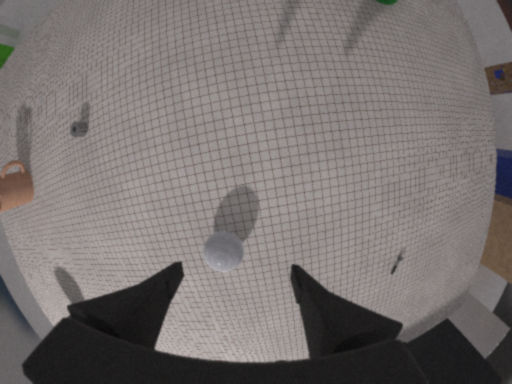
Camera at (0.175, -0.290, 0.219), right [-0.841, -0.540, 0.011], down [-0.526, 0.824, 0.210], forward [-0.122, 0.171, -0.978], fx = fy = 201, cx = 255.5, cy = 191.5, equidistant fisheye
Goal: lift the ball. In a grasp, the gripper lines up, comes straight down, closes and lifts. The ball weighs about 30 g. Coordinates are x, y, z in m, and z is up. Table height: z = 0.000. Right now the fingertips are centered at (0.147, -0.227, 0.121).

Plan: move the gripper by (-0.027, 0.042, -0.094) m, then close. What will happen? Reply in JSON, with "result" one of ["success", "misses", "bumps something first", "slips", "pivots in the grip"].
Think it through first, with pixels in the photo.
Open fingertips: (215, 259) and (273, 260)
Their height above the table: 0.026 m
Way in: a finger hits the ball at (212, 263).
Answer: {"result": "bumps something first"}
